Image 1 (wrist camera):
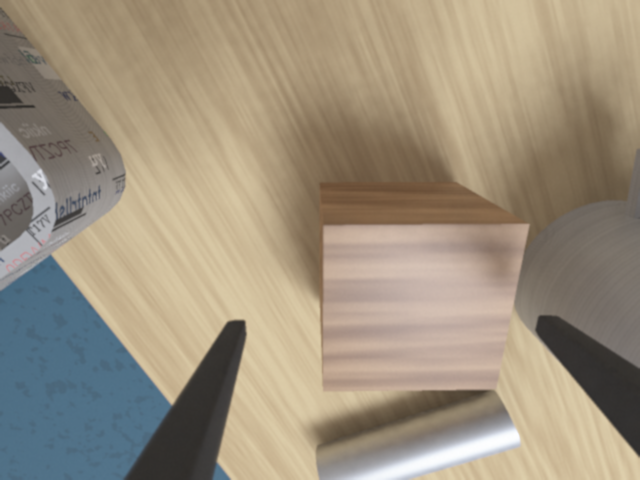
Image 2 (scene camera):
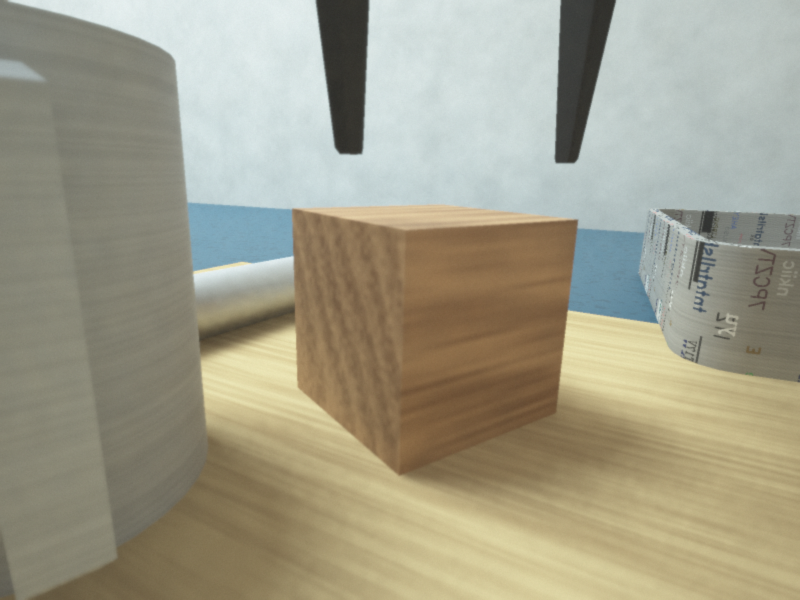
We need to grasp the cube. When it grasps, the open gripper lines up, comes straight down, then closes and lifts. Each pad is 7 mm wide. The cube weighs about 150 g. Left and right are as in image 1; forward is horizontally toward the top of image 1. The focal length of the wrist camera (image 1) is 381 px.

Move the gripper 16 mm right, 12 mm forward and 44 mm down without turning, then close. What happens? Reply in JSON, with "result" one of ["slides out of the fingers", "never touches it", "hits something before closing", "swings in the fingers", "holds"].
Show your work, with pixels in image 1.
Open fingertips: (303, 237) and (520, 234)
Their height above the table: 37 mm
Way in: clear.
The fingers overlap it by 27 mm from their tips.
Width at the pads: 63 mm
Once gripped, the pads press on it head-on.
Weight: about 150 g
Center of mass: (397, 273), 19 mm horizontally from the middle of where it's gripped
The pads can hold that.
Answer: {"result": "holds"}

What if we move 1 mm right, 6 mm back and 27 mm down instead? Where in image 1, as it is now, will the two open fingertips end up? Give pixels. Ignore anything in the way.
(263, 300) and (495, 297)

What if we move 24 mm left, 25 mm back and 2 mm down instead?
(176, 394) and (443, 389)

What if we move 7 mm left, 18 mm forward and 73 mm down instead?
(253, 202) and (439, 200)

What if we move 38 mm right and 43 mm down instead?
(359, 265) and (570, 263)
